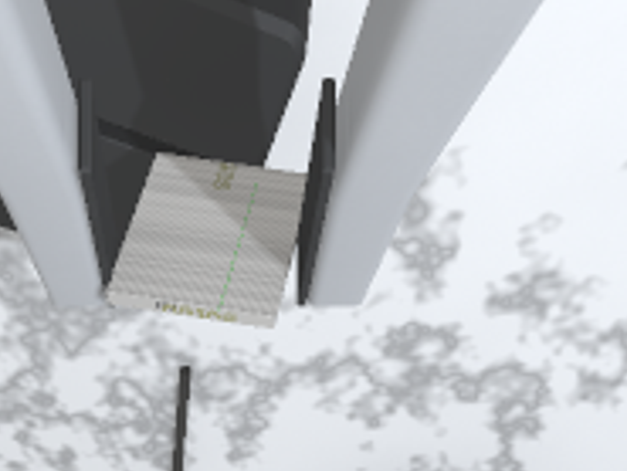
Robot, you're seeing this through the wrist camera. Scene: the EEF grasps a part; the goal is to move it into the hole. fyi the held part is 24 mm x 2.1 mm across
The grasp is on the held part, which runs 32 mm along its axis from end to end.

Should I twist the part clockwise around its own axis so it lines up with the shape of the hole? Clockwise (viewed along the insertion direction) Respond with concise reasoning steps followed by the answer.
Across its leading end, its midline runs from (157, 158) to (311, 180)
Matched to the hole, that would run from (160, 136) to (306, 201)
So it's rolled about 17° counterclockwise
So: Yes

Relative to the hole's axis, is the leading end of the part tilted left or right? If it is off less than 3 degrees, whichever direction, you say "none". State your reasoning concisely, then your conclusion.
Leading end at (234, 169)
30 mm back along its center line: (192, 301)
If it were straight, that would be at (215, 309)
The difference has a component of 23.7 px left
At about 7.14 px/mm, that's 23.7 / 7.14 = 3.3 mm
Its tail end leans asin(3.3 / 30) = 6° that way, so its leading end points right
So: Right

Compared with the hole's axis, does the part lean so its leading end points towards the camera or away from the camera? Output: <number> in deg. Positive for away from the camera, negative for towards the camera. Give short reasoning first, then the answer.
If it were straight, the part would be seen about 35° from end-on
It's seen about 34° from end-on
Its tail end leans 35 - 34 = 1° towards the camera, so its leading end points away from the camera
So: 1

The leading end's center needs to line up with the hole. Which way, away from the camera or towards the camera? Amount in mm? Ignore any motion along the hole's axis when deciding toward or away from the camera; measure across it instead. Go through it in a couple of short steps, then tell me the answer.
Leading end at (234, 169), hole at (149, 146)
Gap along the axis ≈ 7.8 mm
Pushed straight in, it lands at (238, 136)
Its miss has a component of 29.7 px towards the camera
Scale that way ≈ 6.1 px/mm
Offset = 29.7 / 6.1 = 4.9 mm
So: Away, 4.9 mm

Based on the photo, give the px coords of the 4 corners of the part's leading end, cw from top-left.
(157, 151), (312, 173), (311, 186), (158, 165)

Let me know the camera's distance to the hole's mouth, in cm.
19.5 cm

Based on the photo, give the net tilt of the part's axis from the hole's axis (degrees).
6 degrees
